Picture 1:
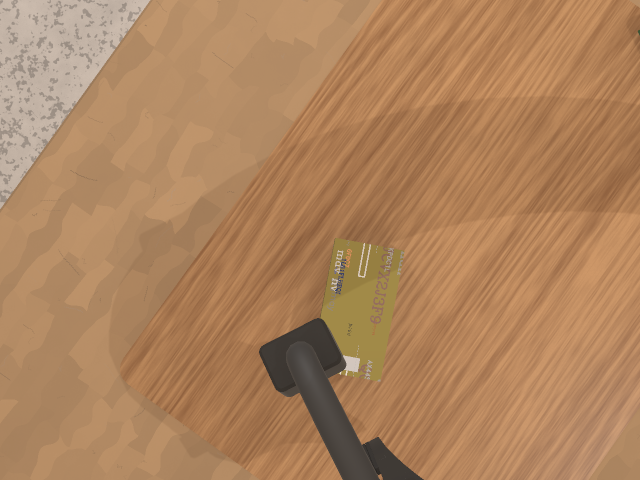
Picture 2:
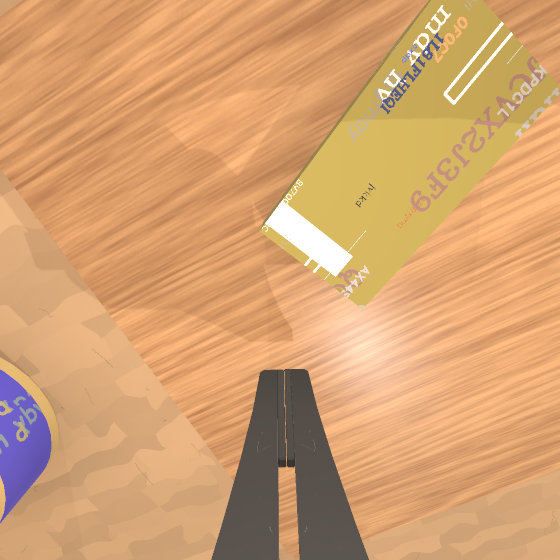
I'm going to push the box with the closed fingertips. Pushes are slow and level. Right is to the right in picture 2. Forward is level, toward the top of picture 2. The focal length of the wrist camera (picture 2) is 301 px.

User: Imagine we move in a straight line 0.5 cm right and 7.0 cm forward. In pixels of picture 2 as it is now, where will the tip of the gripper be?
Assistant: (299, 188)

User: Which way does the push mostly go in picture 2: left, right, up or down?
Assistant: up

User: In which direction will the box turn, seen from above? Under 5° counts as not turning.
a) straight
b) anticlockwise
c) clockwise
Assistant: c
